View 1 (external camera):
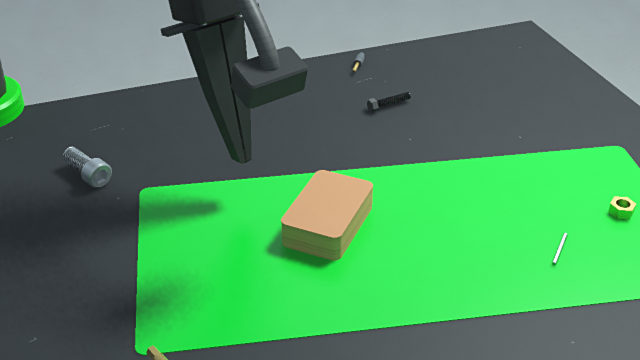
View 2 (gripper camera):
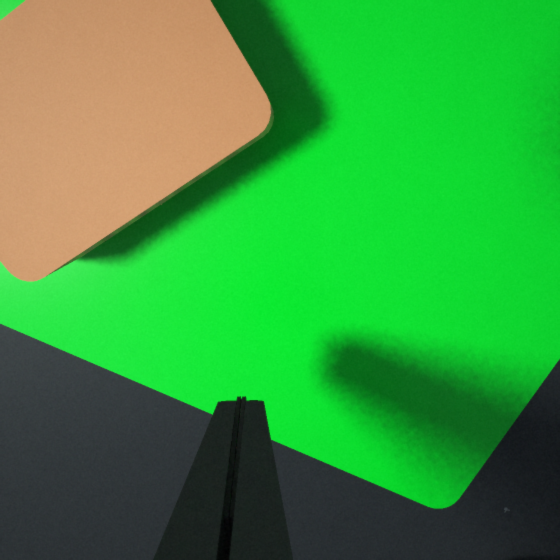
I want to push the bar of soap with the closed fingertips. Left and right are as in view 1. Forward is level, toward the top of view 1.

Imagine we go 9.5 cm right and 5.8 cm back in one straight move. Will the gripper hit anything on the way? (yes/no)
no
